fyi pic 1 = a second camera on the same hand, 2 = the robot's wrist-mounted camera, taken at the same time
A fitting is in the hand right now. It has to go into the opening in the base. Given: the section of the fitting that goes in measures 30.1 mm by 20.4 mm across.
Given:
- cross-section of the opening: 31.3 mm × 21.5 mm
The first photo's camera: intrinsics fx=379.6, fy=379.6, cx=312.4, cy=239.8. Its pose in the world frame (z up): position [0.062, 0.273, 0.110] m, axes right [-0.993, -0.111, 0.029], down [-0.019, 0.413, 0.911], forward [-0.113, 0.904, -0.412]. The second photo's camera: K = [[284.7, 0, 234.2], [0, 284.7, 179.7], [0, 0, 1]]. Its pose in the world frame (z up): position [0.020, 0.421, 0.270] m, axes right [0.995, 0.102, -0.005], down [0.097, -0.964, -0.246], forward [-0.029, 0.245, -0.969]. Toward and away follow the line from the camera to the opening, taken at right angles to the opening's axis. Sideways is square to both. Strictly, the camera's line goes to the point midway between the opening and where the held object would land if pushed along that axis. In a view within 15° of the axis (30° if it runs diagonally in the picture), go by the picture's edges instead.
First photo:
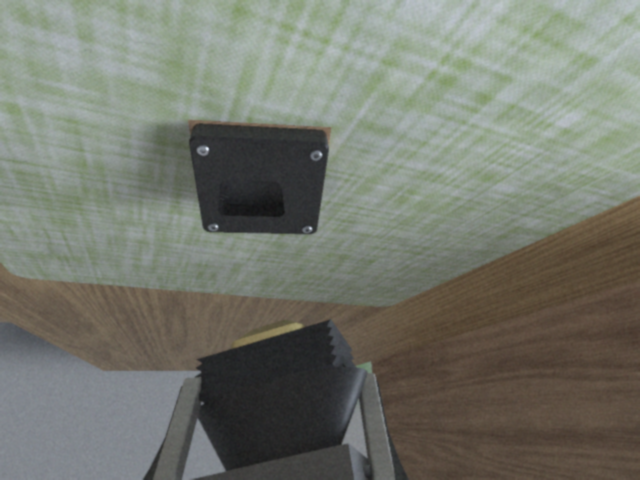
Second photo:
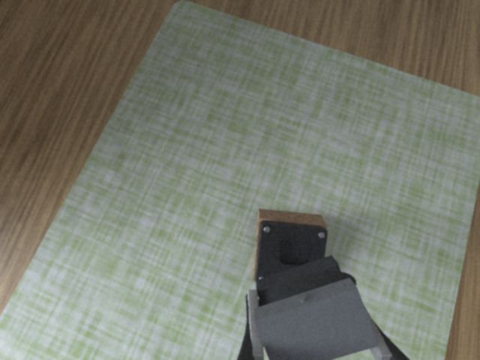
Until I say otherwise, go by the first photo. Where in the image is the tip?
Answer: (275, 331)
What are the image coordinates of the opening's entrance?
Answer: (251, 199)
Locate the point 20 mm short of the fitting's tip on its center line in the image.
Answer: (278, 388)
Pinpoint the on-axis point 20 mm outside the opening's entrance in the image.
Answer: (249, 230)
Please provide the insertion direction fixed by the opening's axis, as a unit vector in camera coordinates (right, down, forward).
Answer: [-0.06, -0.73, 0.68]
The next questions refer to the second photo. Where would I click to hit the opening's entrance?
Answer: (296, 253)
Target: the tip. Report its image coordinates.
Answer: (298, 279)
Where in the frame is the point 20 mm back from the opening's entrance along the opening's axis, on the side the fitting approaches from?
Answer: (301, 261)
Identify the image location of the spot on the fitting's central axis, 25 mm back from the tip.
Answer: (304, 300)
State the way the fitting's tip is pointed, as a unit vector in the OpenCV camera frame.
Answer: [0.08, -0.08, 0.99]
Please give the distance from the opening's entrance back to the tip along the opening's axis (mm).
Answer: 65.6
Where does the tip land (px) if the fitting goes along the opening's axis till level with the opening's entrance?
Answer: (283, 247)
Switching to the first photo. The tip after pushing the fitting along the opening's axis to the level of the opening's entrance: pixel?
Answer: (276, 206)
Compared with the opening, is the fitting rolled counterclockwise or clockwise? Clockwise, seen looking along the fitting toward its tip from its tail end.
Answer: Counterclockwise
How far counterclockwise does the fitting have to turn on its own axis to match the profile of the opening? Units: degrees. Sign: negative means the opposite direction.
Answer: -26.4
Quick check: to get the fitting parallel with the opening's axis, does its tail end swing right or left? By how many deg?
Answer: 2.7 degrees left
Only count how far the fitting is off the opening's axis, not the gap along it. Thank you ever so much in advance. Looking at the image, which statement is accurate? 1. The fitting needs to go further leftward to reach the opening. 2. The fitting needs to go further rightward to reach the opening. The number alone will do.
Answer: 1
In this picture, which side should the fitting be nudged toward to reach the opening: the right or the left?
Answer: It should be nudged toward the left.
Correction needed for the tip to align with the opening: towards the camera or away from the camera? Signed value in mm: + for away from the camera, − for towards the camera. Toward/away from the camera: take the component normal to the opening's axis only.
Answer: -3.9
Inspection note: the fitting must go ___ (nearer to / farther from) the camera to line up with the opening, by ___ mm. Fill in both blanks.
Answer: Nearer to, 3.9 mm
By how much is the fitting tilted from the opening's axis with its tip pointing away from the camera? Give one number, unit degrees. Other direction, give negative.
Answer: +0.4
